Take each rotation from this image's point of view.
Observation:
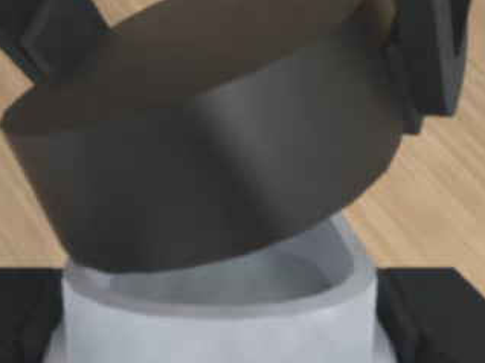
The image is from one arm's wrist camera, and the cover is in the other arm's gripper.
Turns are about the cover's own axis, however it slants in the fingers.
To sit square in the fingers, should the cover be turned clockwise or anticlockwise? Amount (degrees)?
clockwise, 10 deg
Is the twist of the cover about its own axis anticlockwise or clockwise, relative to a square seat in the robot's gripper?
anticlockwise
